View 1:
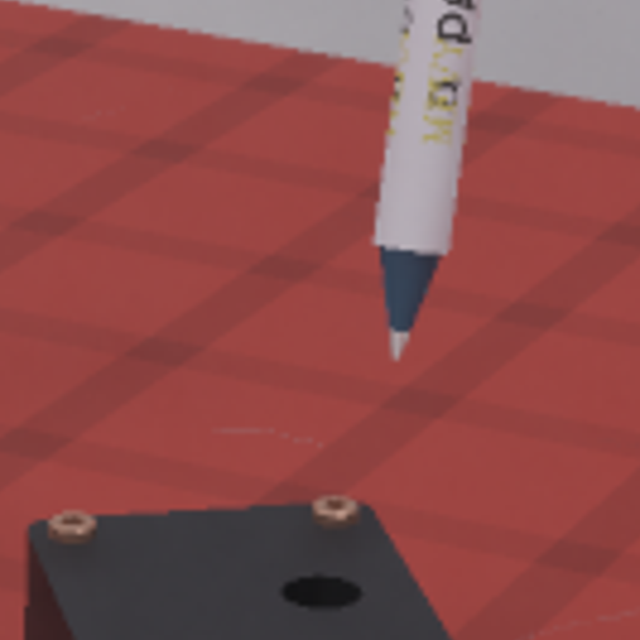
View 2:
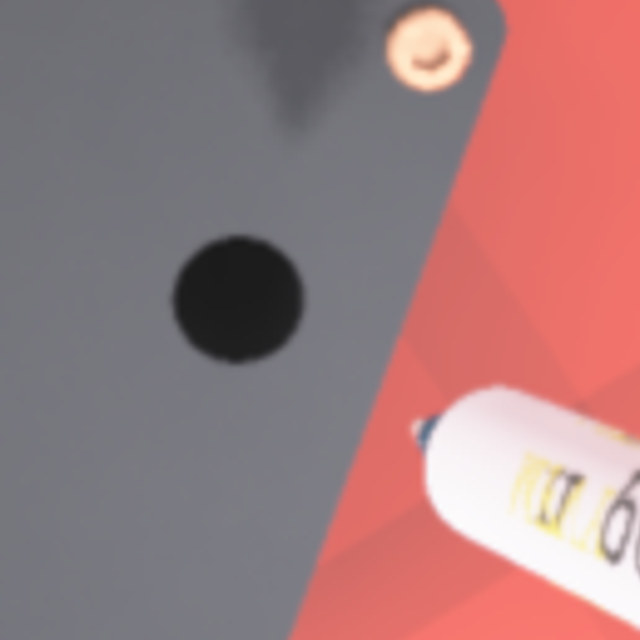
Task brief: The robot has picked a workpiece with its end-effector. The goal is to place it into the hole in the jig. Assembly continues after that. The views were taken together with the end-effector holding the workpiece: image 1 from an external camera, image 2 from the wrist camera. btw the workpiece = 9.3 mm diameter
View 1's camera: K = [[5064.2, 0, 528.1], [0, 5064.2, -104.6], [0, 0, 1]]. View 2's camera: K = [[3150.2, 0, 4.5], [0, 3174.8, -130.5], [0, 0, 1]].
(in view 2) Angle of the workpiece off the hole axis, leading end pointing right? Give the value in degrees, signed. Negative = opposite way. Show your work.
Leading end at (418, 428)
30 mm back along its center line: (605, 514)
If it were straight, that would be at (487, 614)
The difference has a component of 142.5 px right
At about 17.61 px/mm, that's 142.5 / 17.61 = 8.1 mm
Its rear end leans asin(8.1 / 30) = 16° that way, so its leading end points left
Answer: -16

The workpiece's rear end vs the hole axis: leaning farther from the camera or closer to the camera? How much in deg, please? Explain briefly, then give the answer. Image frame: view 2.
Leading end at (418, 428)
30 mm back along its center line: (605, 514)
If it were straight, that would be at (487, 614)
The difference has a component of 53.5 px closer to the camera
At about 16.62 px/mm, that's 53.5 / 16.62 = 3.2 mm
Its rear end leans asin(3.2 / 30) = 6° that way, so its leading end points farther from the camera
Answer: closer, 6 degrees
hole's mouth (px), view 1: (321, 592)
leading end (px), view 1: (396, 357)
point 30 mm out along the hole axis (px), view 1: (330, 364)
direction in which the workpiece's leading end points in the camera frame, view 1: [-0.13, 0.99, -0.01]
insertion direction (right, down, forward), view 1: [-0.05, 0.96, 0.27]
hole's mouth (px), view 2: (238, 300)
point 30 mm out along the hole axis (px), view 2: (271, 442)
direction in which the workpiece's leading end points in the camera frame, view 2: [-0.23, 0.01, 0.97]
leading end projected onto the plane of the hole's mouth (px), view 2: (369, 292)
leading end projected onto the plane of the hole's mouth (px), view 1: (386, 576)
